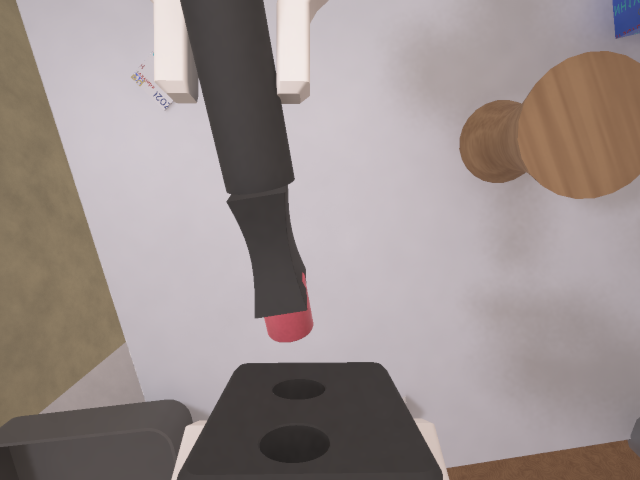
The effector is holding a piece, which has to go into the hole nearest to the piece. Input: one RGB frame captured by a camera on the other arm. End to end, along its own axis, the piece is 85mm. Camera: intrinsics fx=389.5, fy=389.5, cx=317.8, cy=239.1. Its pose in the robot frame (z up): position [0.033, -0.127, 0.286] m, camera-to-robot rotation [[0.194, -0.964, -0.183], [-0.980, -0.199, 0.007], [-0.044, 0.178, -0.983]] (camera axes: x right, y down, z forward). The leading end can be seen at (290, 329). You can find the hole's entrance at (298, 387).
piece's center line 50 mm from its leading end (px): (251, 140)
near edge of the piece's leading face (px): (292, 341)
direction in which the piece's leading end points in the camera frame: [0.15, 0.92, 0.35]
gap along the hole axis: 14.1 mm
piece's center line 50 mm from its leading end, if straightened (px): (290, 142)
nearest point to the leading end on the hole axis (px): (298, 333)
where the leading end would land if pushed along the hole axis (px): (291, 380)

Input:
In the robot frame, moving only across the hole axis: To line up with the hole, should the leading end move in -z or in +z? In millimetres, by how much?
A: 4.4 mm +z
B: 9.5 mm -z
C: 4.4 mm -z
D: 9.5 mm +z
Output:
A

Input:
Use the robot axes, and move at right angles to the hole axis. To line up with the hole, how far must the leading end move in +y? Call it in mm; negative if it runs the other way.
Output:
-2.3

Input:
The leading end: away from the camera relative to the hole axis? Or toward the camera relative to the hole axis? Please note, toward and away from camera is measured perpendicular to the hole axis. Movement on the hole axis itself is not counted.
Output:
away

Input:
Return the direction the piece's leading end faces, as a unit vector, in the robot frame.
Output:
[-0.92, -0.33, -0.19]

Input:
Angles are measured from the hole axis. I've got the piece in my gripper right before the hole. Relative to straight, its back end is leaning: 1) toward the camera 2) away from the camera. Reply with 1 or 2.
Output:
1

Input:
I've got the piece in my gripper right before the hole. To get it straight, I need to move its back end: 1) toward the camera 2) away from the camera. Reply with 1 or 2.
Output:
2

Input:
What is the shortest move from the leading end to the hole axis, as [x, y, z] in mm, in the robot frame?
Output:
[1.2, -2.3, 4.4]

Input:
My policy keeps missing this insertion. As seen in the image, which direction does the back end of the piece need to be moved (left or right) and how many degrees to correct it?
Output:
Right, 10 degrees

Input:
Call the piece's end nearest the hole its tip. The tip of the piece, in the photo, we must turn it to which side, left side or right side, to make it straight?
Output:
left

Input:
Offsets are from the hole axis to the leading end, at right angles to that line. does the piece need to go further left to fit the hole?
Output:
no
